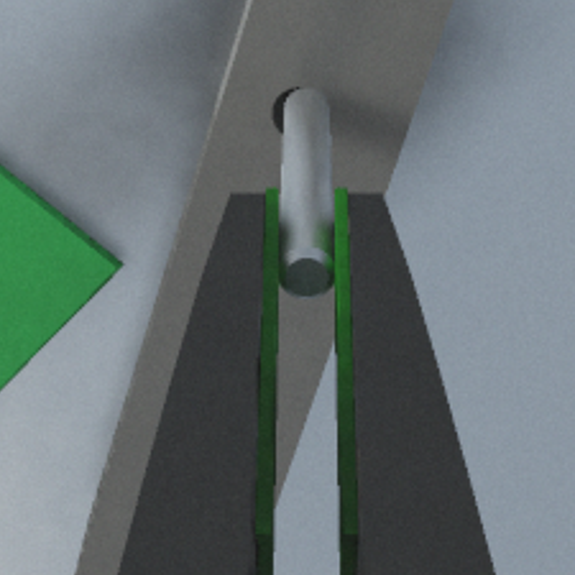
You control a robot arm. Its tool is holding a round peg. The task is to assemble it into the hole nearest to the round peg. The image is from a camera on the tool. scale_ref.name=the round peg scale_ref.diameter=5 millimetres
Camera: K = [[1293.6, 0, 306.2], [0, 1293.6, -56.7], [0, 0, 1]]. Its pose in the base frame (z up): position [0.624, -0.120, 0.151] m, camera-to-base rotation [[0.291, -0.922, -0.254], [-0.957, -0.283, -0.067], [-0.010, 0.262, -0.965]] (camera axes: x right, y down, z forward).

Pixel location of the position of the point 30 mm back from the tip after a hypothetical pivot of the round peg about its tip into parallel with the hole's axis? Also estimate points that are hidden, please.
(303, 234)

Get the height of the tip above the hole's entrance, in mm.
1.3 mm

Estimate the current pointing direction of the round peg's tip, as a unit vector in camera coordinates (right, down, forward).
[0.00, -0.26, 0.96]

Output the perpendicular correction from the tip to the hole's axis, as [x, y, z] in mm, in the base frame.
[-1.6, 0.3, 0.0]

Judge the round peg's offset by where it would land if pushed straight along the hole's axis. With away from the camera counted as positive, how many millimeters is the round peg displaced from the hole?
-1.5 mm

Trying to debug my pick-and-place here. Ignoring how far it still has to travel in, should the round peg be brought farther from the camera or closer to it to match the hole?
Farther

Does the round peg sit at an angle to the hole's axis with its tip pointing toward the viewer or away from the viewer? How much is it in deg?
0 deg

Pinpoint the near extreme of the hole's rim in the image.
(300, 87)

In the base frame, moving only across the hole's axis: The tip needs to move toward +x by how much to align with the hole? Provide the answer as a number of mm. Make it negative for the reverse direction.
-1.6

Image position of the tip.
(306, 106)

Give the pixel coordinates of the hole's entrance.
(299, 113)

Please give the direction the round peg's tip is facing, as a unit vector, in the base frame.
[0.00, 0.01, -1.00]

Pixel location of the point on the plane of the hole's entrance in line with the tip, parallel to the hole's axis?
(306, 102)

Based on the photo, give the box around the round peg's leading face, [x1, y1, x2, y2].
[290, 91, 322, 121]
